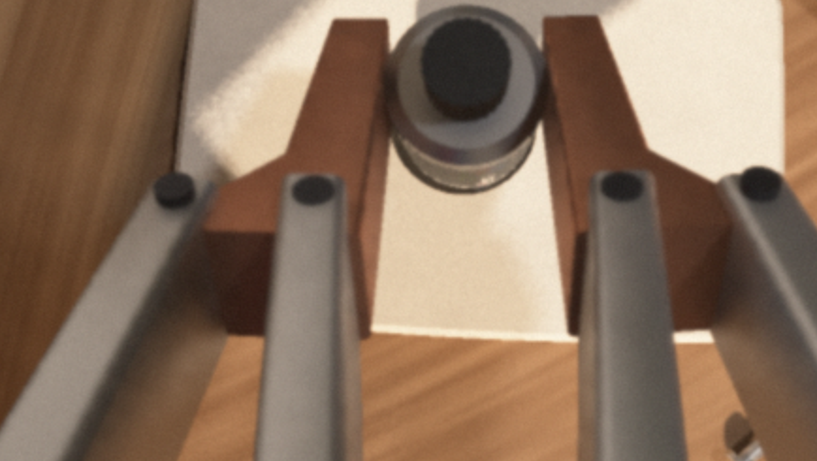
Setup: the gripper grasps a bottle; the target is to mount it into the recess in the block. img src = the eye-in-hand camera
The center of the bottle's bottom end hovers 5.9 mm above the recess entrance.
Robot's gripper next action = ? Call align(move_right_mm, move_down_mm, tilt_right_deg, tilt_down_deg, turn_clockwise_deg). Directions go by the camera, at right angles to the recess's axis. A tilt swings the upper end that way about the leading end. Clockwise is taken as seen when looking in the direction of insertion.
align(-0.6, -1.3, 0, 1, 0)
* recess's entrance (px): (463, 120)
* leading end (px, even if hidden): (466, 123)
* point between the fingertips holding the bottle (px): (466, 66)
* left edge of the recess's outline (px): (389, 120)
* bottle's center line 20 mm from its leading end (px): (466, 103)
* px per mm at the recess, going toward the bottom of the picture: 5.7
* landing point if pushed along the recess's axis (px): (466, 128)
